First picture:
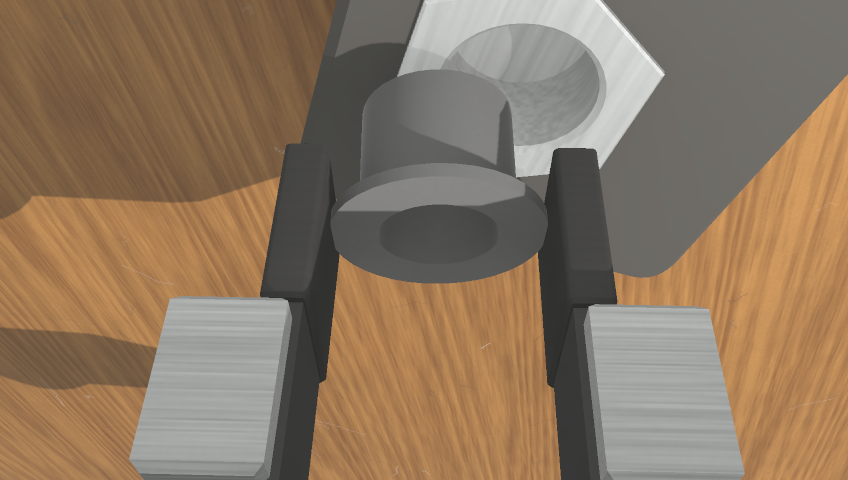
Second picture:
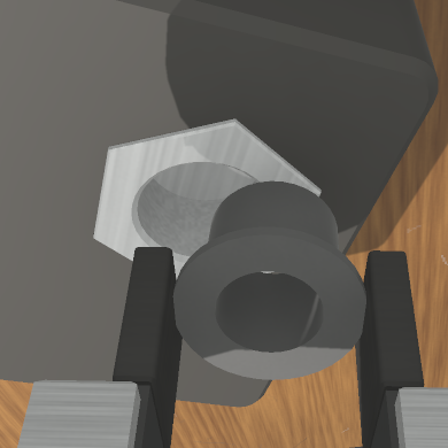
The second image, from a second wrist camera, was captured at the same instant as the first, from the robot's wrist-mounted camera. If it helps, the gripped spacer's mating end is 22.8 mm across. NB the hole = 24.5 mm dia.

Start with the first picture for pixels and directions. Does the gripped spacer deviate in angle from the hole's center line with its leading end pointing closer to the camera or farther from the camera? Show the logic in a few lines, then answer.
If it were straight, the gripped spacer would be seen about 43° from end-on
It's seen about 53° from end-on
Its rear end leans 53 - 43 = 10° farther from the camera, so its leading end points closer to the camera
Final answer: closer
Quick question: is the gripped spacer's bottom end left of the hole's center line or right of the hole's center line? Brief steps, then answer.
Leading end at (437,118), hole at (520,94)
Gap along the axis ≈ 5.9 mm
Pushed straight in, it lands at (439,93)
Its miss has a component of 80.0 px left
Scale that way ≈ 6.37 px/mm
Offset = 80.0 / 6.37 = 12.6 mm
Final answer: left
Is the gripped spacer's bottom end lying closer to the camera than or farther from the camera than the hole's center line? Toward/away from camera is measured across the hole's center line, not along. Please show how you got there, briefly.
The first picture: leading end at (437,118), hole at (520,94)
The second picture: leading end at (273,236), hole at (204,217)
Let g be the gap along the axis, d the offset away from the first picture's camera, and s the offset to the right in the first picture
s ≈ -12.6 mm
In the first picture it looks 3.7 mm out along the axis: 0.65 g + 0.76 d + 0.06 s = 3.7
In the second picture it looks 3.1 mm out along the axis: 0.71 g - 0.7 d + 0.05 s = 3.1
Solving: g = 6.0 mm, d = 0.7 mm
Final answer: farther
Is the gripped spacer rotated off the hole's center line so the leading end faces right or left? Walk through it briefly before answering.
Leading end at (437,118)
20 mm back along its center line: (438,232)
If it were straight, that would be at (425,217)
The difference has a component of 12.9 px right
At about 7.14 px/mm, that's 12.9 / 7.14 = 1.8 mm
Its rear end leans asin(1.8 / 20) = 5° that way, so its leading end points left
Final answer: left
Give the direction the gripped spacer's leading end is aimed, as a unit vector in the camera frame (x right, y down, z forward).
[0.00, -0.88, 0.48]
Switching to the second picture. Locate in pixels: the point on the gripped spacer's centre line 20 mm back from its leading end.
(269,311)
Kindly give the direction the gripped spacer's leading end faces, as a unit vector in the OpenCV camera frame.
[0.05, -0.69, 0.72]
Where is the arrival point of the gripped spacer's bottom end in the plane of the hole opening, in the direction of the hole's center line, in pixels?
(272,212)
